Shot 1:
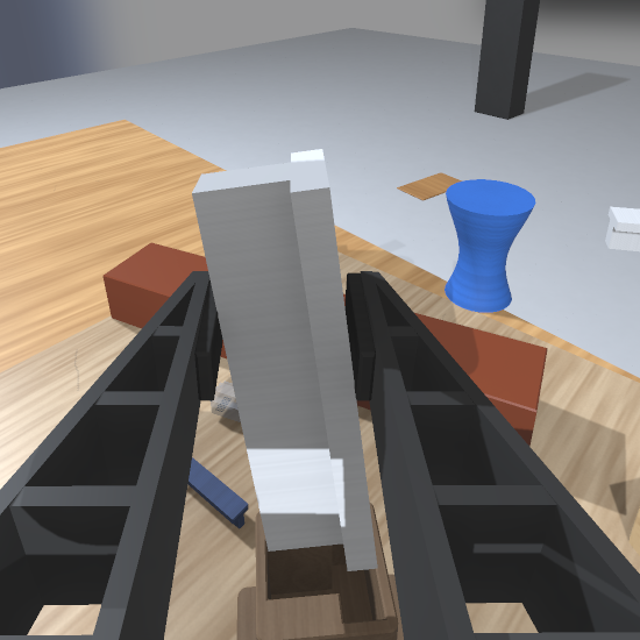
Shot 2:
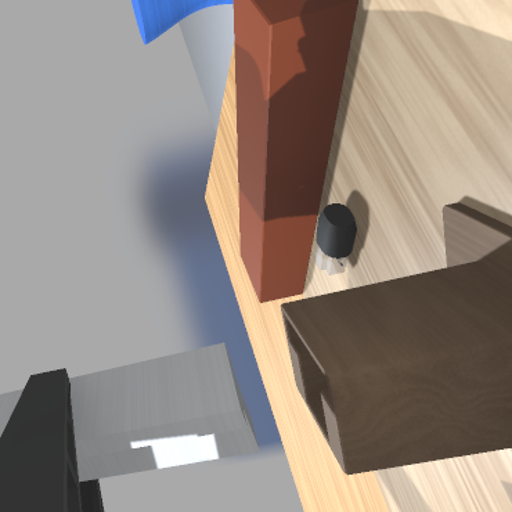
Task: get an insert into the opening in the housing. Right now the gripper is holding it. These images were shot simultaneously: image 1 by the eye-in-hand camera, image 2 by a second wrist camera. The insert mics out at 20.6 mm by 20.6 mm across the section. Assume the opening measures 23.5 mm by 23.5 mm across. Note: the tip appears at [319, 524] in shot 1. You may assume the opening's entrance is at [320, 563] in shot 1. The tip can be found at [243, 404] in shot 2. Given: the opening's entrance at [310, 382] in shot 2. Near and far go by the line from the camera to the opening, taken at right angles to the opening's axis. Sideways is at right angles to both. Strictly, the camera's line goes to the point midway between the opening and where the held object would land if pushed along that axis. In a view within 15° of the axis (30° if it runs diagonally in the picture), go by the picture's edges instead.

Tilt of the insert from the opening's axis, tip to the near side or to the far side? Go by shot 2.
near side
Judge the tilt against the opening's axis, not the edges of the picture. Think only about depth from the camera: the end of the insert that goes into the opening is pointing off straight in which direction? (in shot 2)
Toward the camera
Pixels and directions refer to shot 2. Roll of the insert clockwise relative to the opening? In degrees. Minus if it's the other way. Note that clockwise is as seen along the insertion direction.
3
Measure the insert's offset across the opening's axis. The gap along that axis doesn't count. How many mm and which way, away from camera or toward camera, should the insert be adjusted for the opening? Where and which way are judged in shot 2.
1.6 mm away from the camera.
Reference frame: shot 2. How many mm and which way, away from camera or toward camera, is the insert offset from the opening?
1.6 mm toward the camera.
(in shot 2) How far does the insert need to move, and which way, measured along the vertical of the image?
1.9 mm toward the top
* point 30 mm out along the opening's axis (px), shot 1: [318, 467]
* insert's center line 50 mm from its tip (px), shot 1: [283, 310]
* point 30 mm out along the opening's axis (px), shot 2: [187, 406]
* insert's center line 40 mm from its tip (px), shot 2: [91, 434]
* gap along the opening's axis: 16.7 mm
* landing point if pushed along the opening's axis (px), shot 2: [314, 391]
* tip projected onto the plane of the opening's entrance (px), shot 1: [320, 575]
